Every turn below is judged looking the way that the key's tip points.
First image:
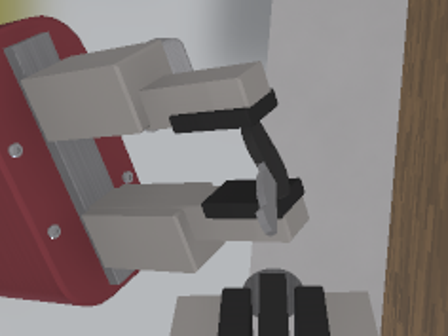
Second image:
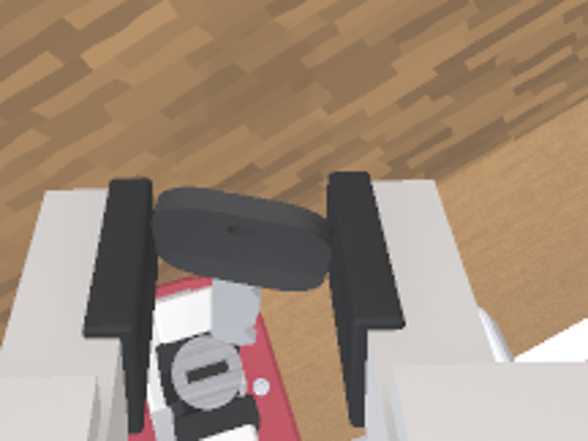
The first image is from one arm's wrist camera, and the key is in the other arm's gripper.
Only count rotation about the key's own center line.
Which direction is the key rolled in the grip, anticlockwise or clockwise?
clockwise
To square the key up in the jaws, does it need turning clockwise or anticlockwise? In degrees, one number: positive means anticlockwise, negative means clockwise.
12
